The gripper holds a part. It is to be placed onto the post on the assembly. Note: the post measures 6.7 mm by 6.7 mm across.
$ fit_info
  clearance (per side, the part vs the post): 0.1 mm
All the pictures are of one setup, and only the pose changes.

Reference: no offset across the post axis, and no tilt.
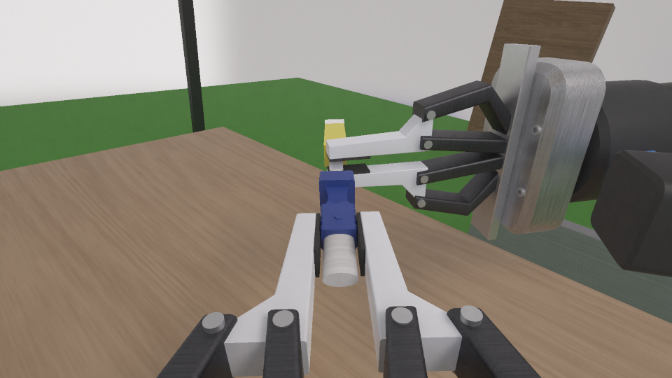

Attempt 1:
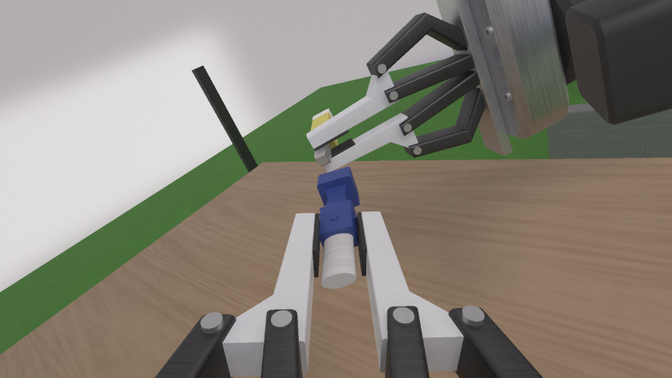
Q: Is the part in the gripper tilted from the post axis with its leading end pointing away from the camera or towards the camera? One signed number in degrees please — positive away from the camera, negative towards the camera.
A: -0.8

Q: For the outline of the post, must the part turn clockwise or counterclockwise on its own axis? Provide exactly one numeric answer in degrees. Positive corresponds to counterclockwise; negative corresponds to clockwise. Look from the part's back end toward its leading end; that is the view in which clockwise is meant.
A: 9.7

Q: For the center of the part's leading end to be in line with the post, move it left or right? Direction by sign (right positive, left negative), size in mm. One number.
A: -7.7
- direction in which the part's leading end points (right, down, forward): [0.01, -0.45, 0.89]
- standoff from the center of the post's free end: 26.7 mm

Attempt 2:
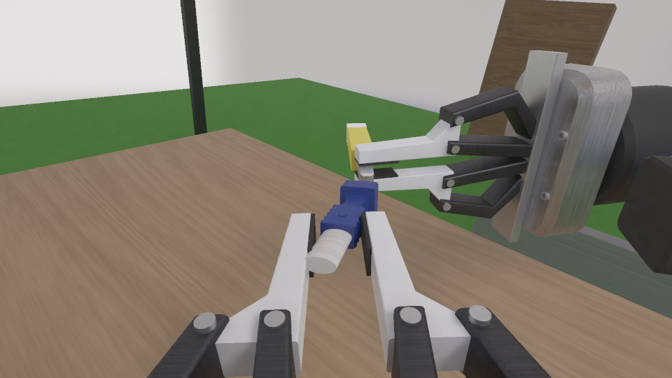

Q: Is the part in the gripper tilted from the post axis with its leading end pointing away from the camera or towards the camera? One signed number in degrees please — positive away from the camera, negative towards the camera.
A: 11.9

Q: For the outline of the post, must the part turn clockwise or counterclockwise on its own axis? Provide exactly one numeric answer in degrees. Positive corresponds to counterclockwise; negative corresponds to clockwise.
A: 0.0

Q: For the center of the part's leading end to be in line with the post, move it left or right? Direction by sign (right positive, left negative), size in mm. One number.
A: 4.2
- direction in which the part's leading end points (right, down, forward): [0.27, -0.29, 0.92]
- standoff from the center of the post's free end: 14.6 mm

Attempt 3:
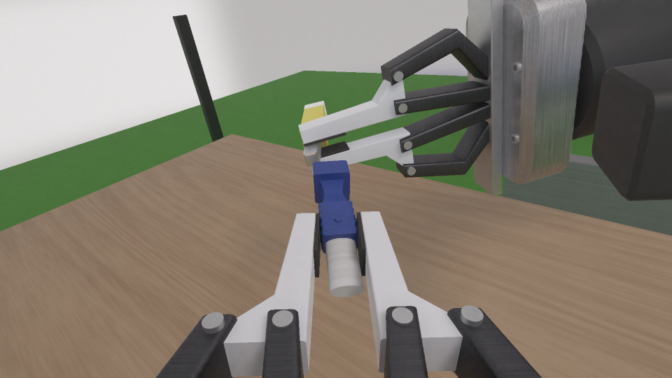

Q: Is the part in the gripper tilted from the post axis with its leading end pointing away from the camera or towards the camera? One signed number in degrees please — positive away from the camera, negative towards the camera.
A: -7.4

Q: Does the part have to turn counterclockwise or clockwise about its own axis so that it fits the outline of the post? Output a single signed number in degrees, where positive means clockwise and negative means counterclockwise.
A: -11.9

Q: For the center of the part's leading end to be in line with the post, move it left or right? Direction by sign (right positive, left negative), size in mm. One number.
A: -8.7
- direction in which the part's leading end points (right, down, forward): [-0.09, -0.58, 0.81]
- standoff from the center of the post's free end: 10.5 mm

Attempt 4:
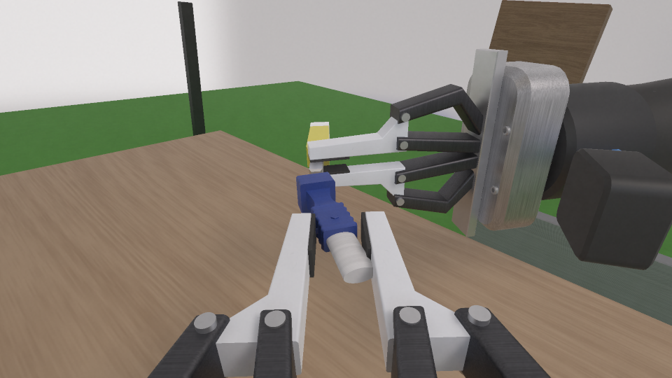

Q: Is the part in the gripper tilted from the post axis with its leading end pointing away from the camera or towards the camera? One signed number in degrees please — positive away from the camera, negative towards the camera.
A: 3.0

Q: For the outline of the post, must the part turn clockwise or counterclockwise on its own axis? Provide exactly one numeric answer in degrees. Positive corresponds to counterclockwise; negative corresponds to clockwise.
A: 0.5

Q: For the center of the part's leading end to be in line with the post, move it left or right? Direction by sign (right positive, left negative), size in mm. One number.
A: 0.5
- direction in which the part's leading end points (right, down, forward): [-0.28, -0.40, 0.87]
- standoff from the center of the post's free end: 20.1 mm

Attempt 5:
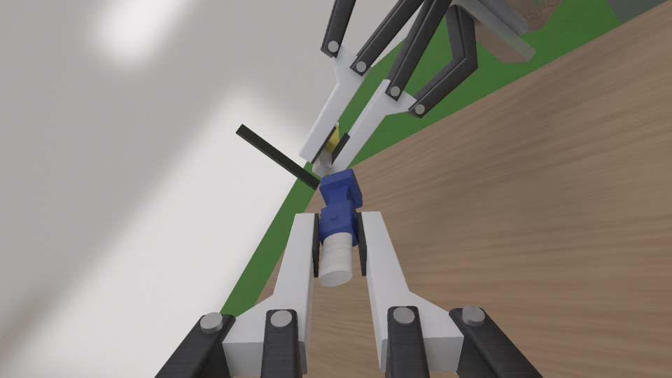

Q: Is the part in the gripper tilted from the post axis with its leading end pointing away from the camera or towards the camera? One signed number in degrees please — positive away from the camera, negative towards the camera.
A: 0.6

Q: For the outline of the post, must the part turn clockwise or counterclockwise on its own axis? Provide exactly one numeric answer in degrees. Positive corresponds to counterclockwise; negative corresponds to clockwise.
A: 36.0

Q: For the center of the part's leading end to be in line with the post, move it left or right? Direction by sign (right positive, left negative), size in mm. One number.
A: -9.3
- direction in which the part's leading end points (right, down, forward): [0.05, -0.43, 0.90]
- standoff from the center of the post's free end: 8.0 mm

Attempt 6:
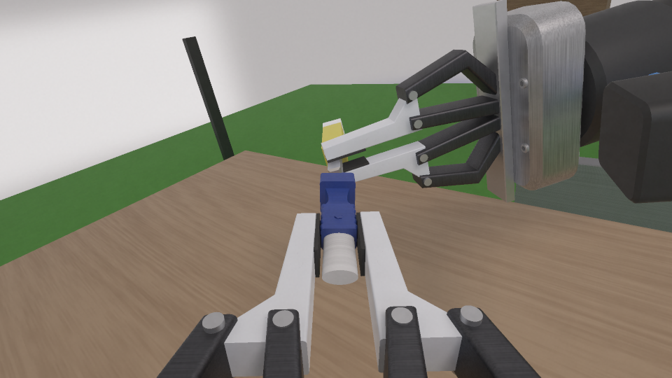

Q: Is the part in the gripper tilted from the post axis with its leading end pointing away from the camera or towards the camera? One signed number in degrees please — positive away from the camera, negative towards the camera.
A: 1.7

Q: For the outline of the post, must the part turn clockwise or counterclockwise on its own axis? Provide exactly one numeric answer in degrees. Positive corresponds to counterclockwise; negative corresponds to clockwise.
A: 15.6

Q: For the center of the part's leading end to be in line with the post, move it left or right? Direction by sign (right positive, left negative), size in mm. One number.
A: -0.5
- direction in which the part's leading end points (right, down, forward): [-0.01, -0.42, 0.91]
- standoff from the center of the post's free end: 18.2 mm

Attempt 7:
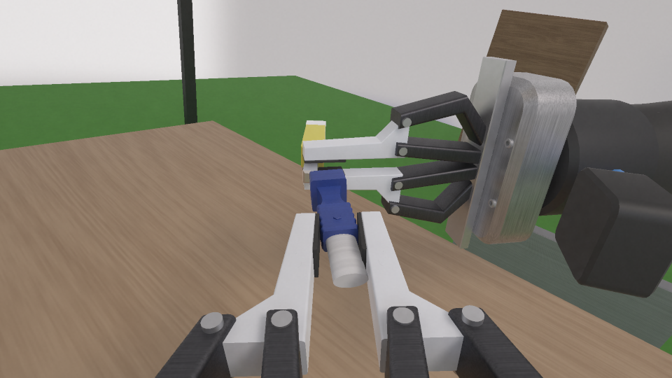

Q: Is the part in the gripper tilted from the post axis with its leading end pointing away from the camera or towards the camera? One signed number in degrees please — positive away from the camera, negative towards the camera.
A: -0.3

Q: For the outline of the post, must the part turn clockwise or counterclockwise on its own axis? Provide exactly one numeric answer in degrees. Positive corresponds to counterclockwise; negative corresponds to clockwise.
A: -3.4

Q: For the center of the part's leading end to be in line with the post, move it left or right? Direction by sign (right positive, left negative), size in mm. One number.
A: -8.1
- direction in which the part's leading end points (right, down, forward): [-0.14, -0.45, 0.88]
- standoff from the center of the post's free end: 11.3 mm
